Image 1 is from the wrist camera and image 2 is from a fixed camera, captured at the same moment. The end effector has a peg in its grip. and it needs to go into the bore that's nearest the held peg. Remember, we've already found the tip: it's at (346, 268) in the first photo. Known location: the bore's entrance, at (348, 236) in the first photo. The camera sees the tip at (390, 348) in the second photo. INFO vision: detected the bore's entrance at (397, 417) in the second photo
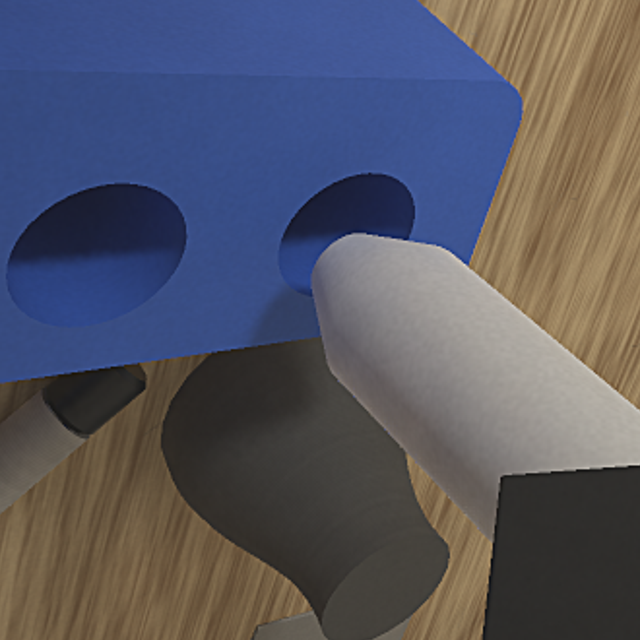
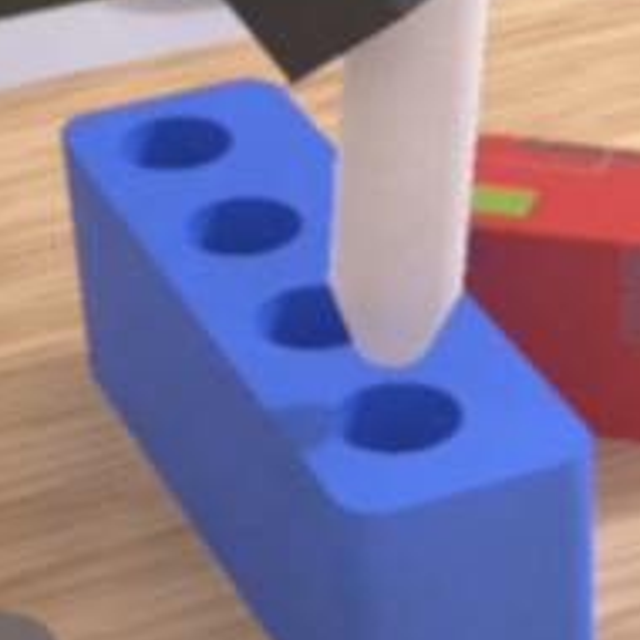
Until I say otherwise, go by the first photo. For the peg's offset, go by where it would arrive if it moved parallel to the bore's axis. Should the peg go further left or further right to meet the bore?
right
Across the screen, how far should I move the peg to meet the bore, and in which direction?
3 mm to the right
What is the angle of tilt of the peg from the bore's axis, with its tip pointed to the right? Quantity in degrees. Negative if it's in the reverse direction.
-6
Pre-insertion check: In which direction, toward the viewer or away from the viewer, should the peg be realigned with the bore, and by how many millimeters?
Away from the viewer, 5 mm
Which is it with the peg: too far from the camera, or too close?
Too close to the camera, 5 mm.
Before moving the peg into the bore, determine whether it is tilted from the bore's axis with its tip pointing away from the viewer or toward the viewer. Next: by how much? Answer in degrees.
2° away
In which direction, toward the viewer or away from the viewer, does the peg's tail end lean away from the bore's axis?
Toward
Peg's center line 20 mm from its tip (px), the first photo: (445, 361)
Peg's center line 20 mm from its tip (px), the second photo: (399, 224)
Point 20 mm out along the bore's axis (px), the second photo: (390, 293)
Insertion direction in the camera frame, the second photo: [0.01, 0.81, 0.58]
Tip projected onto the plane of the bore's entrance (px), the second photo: (393, 397)
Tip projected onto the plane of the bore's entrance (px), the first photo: (316, 229)
